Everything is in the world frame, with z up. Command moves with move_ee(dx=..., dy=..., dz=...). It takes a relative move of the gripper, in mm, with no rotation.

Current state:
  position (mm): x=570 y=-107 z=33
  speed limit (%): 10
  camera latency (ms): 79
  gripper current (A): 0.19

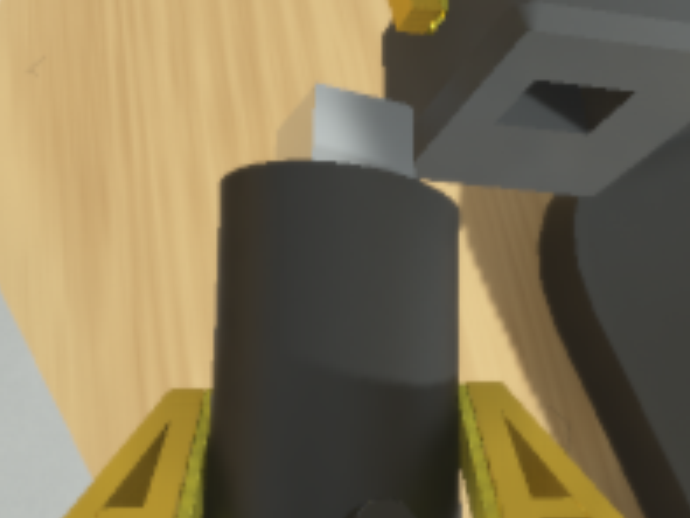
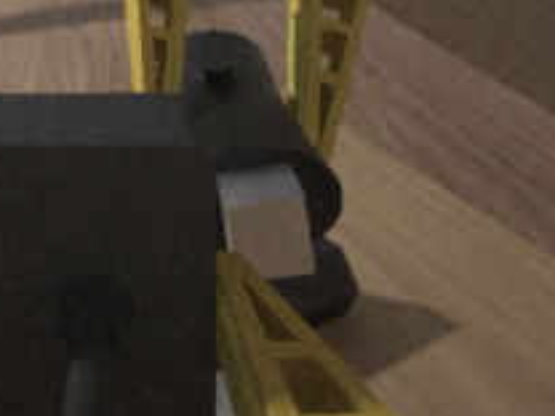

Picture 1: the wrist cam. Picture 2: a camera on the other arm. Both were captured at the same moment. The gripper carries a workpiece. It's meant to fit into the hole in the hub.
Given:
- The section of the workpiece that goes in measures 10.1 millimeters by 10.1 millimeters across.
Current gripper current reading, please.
0.19 A
